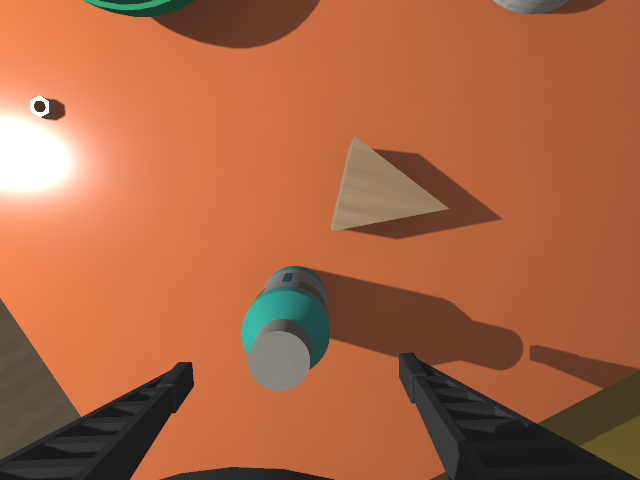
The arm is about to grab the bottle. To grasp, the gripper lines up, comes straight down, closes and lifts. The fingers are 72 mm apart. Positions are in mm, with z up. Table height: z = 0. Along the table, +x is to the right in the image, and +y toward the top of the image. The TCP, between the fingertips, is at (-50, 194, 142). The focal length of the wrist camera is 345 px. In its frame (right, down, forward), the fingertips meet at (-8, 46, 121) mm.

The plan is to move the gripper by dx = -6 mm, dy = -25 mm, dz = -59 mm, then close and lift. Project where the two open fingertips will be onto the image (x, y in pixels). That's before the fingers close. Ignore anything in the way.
(224, 364) and (360, 358)

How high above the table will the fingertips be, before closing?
83 mm

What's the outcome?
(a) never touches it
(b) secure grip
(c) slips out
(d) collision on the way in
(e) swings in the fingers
c

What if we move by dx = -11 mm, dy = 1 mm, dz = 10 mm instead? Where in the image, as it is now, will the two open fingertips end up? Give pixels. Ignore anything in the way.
(149, 386) and (373, 377)

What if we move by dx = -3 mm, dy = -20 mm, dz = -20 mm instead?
(205, 396) and (379, 389)

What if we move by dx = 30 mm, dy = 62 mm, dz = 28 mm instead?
(262, 192) and (548, 180)

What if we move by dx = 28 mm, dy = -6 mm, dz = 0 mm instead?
(274, 390) and (478, 381)

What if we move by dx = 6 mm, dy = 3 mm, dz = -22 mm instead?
(226, 340) and (400, 333)

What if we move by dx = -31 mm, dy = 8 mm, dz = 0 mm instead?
(103, 353) and (309, 345)

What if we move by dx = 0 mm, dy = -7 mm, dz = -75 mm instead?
(241, 321) and (367, 316)

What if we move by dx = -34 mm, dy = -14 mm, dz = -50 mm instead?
(162, 352) and (307, 346)
